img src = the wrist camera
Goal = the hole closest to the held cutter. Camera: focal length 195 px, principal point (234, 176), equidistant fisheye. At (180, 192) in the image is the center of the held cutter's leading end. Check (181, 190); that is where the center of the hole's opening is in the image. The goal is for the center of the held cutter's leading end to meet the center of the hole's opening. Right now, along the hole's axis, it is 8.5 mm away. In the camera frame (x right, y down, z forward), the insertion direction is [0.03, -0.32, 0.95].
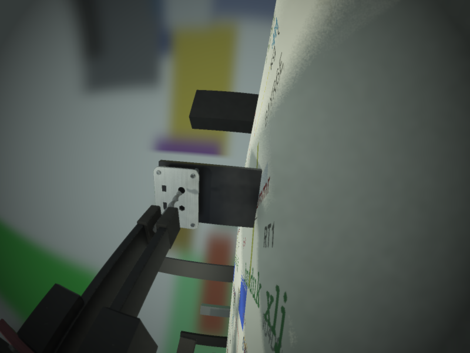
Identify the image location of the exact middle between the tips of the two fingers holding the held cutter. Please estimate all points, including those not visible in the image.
(165, 217)

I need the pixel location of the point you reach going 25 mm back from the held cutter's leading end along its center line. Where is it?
(171, 205)

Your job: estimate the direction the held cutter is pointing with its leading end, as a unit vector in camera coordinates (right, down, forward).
[0.00, -0.31, 0.95]

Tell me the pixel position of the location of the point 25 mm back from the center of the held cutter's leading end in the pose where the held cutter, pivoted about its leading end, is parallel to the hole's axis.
(170, 206)
